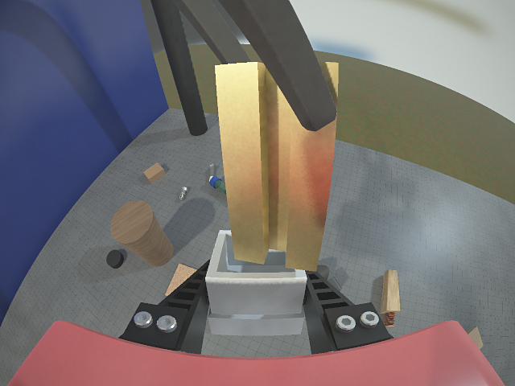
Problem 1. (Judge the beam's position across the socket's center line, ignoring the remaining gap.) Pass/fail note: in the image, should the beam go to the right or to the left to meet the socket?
To the left
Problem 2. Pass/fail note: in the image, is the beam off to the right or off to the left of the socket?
Off to the right
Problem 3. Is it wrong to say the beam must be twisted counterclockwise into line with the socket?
No
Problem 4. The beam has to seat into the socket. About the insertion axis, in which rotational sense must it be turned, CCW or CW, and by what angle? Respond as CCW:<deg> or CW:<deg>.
CCW:16
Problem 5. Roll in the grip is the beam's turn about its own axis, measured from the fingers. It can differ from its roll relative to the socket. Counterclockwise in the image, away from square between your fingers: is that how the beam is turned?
No
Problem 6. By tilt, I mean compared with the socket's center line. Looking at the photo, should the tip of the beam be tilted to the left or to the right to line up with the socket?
To the left.
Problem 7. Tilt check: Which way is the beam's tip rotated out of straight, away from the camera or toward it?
The tip is rotated 10° away from the camera.
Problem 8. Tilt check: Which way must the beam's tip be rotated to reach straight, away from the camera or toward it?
The tip must be rotated 10° toward the camera.
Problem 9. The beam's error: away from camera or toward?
Toward the camera.
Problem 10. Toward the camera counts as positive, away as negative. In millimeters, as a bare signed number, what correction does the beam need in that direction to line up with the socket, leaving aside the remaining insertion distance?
-3
